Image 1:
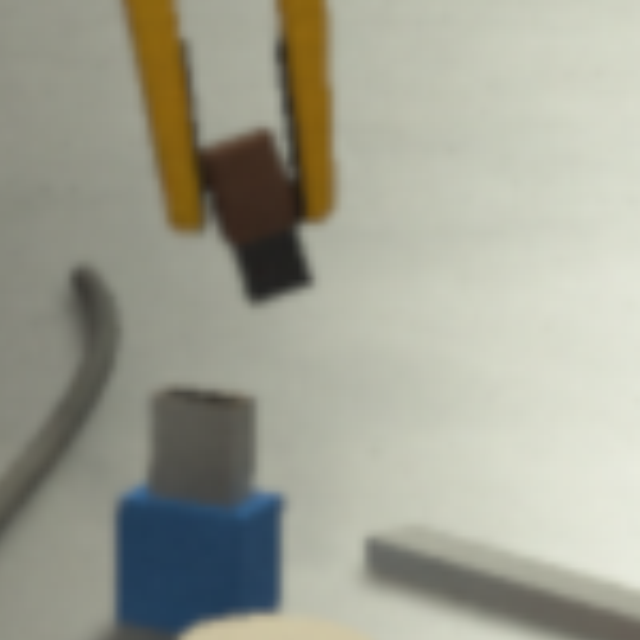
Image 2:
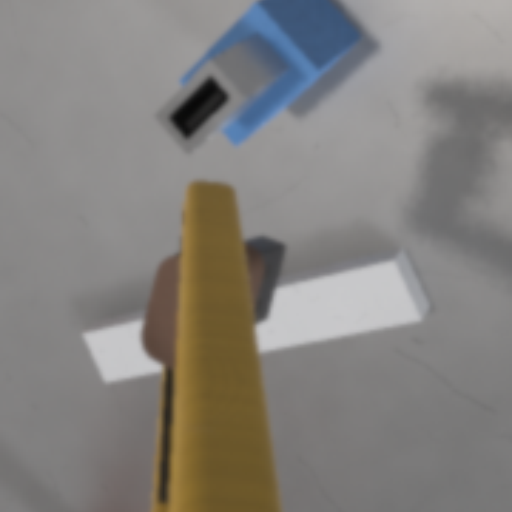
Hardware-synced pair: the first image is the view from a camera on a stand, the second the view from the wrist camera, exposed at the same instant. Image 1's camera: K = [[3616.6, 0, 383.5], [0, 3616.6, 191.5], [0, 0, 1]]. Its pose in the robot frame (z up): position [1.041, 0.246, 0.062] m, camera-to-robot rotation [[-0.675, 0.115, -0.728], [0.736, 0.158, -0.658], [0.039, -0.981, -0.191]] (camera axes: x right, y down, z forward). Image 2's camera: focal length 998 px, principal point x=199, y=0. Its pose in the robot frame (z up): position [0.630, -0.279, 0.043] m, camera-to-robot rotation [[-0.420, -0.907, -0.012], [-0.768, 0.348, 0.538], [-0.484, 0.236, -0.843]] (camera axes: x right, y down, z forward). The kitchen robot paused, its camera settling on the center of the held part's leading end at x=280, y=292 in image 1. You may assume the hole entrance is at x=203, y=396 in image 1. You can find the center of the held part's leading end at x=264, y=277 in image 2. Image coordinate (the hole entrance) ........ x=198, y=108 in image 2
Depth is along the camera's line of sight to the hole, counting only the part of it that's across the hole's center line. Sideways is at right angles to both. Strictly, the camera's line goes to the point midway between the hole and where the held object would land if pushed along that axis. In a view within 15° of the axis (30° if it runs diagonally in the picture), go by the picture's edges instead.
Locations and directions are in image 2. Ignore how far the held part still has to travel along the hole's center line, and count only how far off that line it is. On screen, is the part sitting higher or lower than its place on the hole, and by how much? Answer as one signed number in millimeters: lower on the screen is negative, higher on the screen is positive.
-27.1 mm

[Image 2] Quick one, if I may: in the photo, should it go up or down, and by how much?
Up, 27.1 mm

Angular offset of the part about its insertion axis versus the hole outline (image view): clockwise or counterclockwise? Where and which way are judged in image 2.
counterclockwise

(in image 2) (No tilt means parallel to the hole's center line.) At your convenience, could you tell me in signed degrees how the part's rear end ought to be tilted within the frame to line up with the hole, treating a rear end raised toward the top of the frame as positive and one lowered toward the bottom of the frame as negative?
-12°

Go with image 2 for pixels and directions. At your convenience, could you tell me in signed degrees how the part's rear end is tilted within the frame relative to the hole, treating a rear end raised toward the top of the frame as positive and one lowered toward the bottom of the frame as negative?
+12°

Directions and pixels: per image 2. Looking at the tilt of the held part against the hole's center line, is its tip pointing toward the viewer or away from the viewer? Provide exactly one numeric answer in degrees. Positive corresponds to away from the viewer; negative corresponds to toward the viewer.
15

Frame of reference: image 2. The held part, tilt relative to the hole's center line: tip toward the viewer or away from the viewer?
away

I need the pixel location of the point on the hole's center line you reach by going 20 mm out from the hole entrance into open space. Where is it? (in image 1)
x=207, y=283

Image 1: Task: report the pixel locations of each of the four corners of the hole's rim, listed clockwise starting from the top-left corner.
x=164, y=395, x=177, y=388, x=243, y=398, x=230, y=404

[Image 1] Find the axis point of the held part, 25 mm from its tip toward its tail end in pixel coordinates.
x=241, y=163

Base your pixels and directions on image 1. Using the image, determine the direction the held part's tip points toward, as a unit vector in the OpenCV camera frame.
[0.27, 0.92, 0.28]

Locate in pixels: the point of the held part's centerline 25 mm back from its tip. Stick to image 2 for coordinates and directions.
x=189, y=306

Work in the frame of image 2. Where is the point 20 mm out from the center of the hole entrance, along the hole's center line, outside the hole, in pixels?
x=134, y=151

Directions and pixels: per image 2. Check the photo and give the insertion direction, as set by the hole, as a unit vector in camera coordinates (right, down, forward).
[0.48, -0.24, 0.84]

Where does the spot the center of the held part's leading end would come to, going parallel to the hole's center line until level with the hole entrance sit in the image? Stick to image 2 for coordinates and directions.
x=299, y=238

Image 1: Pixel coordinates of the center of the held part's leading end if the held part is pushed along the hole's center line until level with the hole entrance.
x=278, y=366
